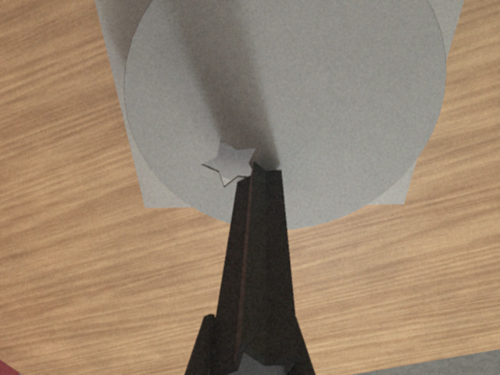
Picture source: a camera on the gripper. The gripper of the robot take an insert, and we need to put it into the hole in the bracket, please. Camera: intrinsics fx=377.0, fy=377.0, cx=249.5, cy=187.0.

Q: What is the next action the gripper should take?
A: Tilt the insert's tail end 2° right and 11° farther from the camera, pivoting on its leading end. Shift the insert 15.2 mm left and 9.1 mm closer to the camera. Then push it straight in.

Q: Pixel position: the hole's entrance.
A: (231, 164)

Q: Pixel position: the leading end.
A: (261, 181)

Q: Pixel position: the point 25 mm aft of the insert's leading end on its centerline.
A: (260, 204)

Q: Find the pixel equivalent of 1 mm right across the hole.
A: 2.0

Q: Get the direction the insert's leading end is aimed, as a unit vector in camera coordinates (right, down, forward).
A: [0.04, -0.44, 0.90]

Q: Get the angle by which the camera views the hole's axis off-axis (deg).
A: 34

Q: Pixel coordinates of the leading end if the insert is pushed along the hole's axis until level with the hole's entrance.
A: (261, 179)

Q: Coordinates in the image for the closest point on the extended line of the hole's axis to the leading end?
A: (231, 166)

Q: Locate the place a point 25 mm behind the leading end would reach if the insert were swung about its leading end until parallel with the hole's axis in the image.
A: (262, 213)

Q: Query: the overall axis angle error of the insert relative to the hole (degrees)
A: 11
